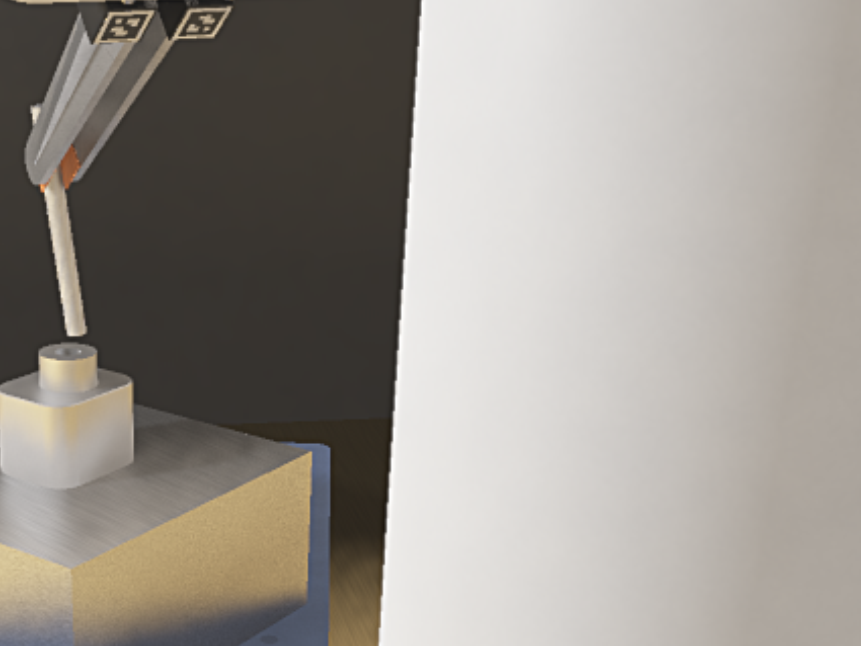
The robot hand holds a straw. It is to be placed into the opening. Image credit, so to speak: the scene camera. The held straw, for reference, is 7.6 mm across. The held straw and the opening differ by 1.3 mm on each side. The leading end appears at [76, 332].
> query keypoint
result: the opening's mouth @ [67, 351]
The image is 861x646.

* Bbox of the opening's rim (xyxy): [54, 348, 80, 355]
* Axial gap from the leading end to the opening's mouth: 8.1 mm
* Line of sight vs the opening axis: 73.1°
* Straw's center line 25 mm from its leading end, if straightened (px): [74, 269]
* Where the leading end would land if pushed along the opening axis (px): [77, 352]
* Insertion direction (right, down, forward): [-0.01, 0.91, 0.41]
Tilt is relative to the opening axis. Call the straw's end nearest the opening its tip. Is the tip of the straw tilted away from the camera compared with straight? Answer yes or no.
yes
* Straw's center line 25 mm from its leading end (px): [67, 271]
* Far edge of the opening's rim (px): [67, 348]
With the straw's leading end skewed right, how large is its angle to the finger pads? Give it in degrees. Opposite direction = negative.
7.7
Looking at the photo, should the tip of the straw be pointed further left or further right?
It should be pointed further left.
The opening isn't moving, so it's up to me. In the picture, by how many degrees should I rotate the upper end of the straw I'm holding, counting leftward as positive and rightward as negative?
-6.7°
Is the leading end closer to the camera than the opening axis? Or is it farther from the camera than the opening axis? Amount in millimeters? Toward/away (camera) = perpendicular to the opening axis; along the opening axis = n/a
Can't tell exactly from this view: somewhere between 6.0 mm closer and 6.0 mm farther. A closer look or another angle would help.
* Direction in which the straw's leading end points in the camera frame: [0.10, 0.87, 0.48]
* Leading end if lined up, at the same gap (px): [67, 331]
